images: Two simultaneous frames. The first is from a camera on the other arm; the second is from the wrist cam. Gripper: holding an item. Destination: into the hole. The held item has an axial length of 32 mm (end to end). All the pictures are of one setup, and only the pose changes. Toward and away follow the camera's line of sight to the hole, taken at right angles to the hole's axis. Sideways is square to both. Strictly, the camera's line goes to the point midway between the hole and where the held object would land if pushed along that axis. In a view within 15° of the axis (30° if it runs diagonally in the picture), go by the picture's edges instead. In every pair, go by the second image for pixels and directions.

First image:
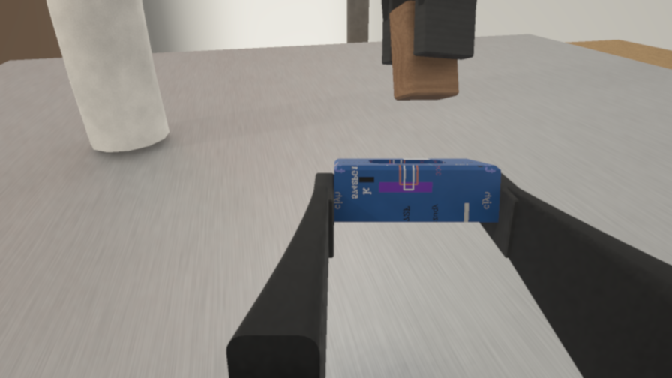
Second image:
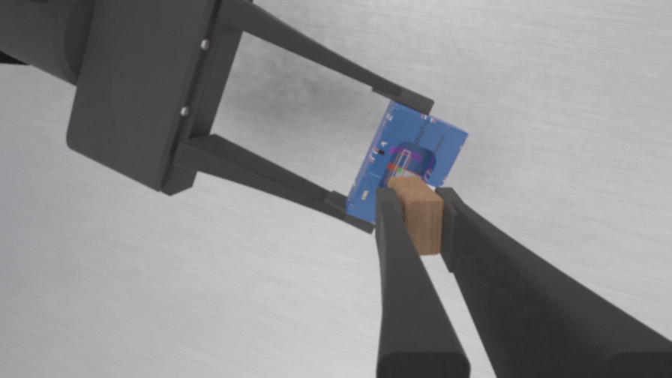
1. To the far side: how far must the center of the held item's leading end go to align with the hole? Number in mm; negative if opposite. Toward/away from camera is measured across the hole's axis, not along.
-2.0

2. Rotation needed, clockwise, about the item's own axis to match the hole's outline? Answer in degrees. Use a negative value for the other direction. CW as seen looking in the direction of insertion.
22.9
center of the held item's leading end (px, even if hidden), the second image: (403, 200)

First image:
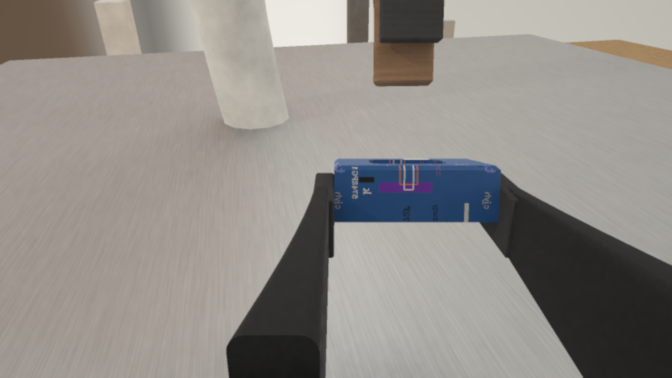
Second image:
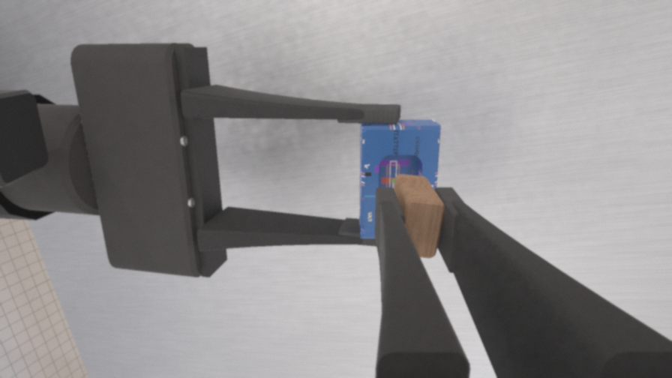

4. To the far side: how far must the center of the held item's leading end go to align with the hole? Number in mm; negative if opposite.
2.2

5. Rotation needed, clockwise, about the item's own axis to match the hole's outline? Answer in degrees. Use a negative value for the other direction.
-7.0
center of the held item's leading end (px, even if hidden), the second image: (407, 199)

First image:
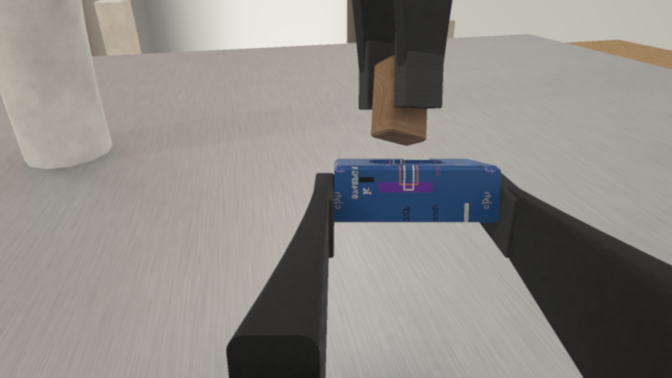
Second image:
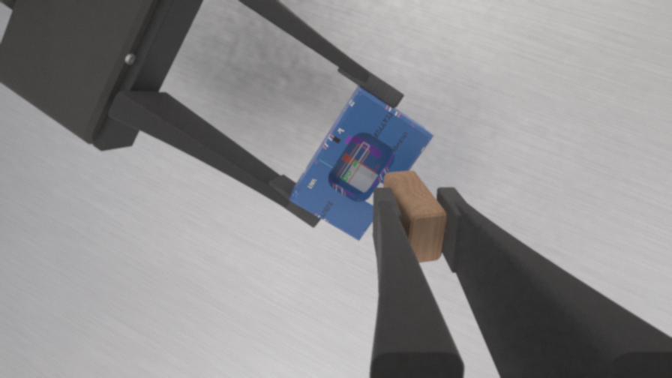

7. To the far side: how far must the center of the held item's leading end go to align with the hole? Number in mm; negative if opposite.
-12.3

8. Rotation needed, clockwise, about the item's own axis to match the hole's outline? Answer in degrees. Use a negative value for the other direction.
32.7
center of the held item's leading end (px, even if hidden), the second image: (397, 193)

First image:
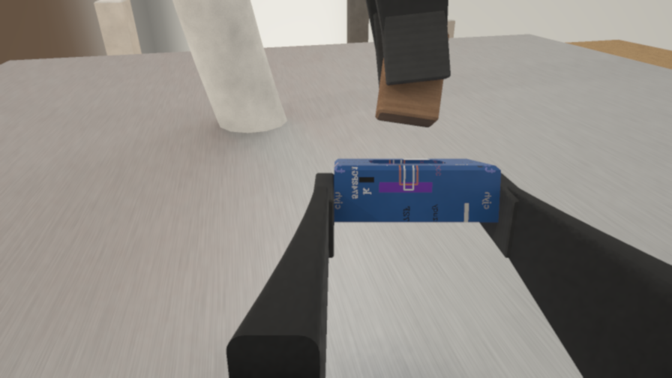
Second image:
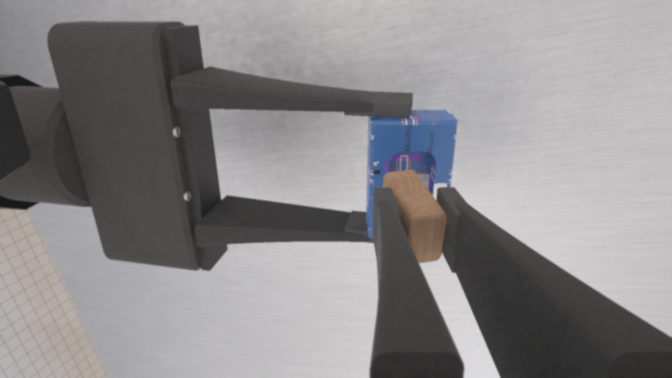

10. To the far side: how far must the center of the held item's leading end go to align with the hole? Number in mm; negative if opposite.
4.5

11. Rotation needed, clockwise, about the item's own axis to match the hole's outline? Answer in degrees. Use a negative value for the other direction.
0.0
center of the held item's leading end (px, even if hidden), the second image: (397, 192)
